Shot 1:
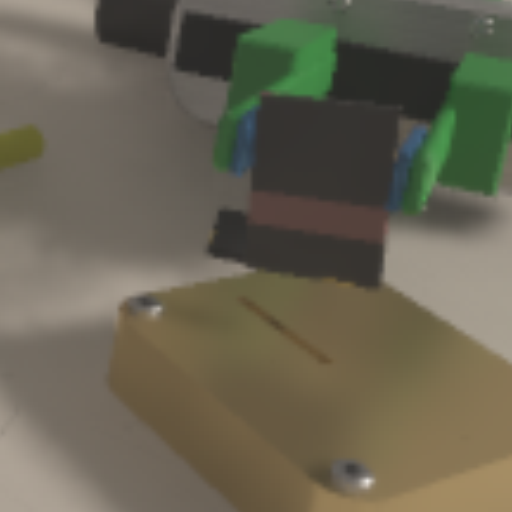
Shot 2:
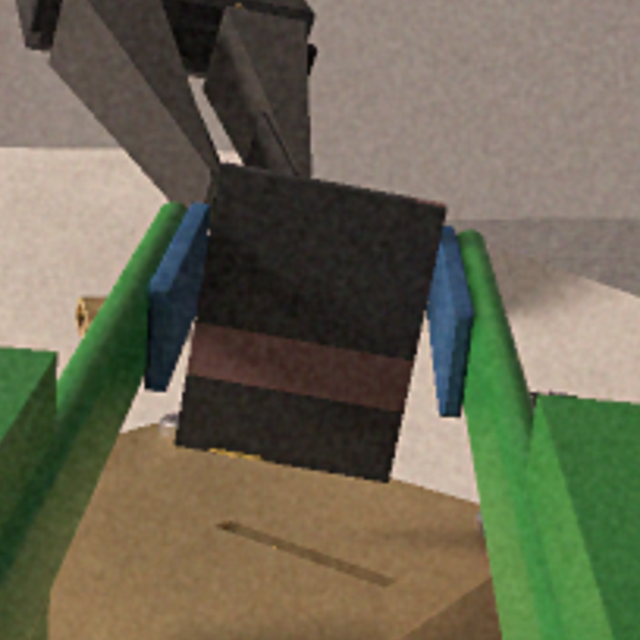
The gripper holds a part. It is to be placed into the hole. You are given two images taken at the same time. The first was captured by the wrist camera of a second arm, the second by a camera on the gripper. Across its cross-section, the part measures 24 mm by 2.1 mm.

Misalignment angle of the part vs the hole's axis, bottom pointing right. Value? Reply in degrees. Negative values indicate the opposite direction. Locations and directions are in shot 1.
7

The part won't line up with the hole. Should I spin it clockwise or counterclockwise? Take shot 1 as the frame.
Spin it 35° clockwise.

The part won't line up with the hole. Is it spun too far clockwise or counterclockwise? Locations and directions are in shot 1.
It's spun 35° too far counterclockwise.

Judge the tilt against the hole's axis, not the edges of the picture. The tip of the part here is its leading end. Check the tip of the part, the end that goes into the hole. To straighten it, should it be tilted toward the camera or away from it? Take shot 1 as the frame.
Away from it

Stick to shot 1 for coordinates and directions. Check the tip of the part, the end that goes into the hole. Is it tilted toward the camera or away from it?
Toward the camera

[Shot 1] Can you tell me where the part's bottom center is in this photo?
x=311, y=277

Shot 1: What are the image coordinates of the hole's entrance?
x=282, y=329

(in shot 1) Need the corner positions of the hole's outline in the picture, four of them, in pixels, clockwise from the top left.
x=234, y=298, x=244, y=296, x=334, y=362, x=324, y=365

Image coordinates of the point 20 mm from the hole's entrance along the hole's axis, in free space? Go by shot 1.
x=305, y=229

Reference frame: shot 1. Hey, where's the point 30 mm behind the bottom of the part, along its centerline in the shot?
x=328, y=111

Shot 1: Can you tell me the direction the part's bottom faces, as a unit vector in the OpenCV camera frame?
[-0.04, 0.97, 0.26]

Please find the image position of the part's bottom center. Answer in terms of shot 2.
x=282, y=461

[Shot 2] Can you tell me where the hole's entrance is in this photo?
x=302, y=552

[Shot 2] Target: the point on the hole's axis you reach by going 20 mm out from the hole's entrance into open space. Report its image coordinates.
x=311, y=380

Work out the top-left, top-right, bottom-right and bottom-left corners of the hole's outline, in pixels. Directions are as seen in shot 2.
x=214, y=526, x=228, y=520, x=398, y=580, x=385, y=587

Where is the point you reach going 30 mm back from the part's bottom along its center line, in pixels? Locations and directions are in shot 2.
x=332, y=202

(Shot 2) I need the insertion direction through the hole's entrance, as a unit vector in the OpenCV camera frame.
[-0.06, 0.99, 0.13]

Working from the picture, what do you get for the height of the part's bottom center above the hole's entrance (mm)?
11 mm

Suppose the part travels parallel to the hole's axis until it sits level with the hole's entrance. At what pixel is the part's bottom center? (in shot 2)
x=277, y=555

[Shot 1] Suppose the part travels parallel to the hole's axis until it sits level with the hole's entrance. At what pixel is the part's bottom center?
x=298, y=331
